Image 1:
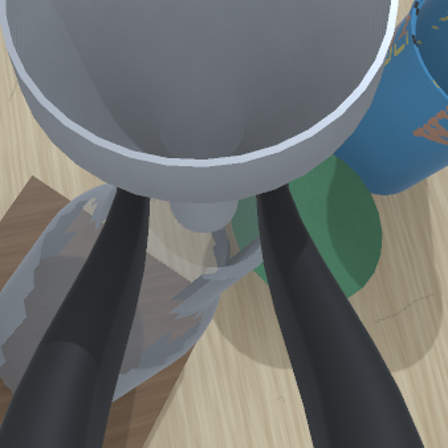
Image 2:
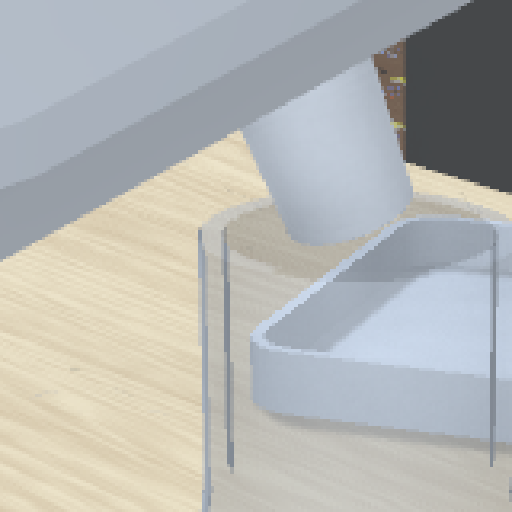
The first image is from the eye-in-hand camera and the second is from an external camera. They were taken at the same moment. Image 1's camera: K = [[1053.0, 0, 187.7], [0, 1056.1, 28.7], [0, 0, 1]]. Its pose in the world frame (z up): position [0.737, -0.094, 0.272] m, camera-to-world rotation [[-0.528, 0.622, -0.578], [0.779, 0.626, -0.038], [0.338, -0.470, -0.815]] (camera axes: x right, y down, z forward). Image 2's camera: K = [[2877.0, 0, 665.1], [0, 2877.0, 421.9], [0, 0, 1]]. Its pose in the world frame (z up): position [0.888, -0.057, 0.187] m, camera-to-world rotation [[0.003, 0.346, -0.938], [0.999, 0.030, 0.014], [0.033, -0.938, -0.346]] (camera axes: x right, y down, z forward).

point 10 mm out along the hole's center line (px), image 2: [360, 119]
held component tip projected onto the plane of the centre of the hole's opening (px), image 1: [198, 205]
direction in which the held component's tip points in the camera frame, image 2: [0.27, 0.82, 0.51]
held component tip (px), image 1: [203, 200]
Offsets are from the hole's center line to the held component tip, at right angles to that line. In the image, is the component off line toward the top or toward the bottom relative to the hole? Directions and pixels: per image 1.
Toward the bottom
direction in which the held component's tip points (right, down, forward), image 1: [0.02, 0.51, 0.86]
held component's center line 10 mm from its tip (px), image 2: [311, 107]
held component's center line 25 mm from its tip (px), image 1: [201, 136]
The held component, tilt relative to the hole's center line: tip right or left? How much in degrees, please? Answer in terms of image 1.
21 degrees right
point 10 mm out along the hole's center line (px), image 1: [230, 177]
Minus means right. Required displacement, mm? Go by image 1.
-1.8 mm
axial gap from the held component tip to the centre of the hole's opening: 2.6 mm
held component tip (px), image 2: [350, 210]
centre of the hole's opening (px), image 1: [208, 198]
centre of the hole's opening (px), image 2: [360, 233]
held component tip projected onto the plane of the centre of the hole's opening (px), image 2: [350, 240]
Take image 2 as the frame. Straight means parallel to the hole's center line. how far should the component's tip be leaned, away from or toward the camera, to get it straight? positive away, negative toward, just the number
-10°
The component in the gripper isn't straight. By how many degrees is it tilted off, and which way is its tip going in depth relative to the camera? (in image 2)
10°, tip away from the camera
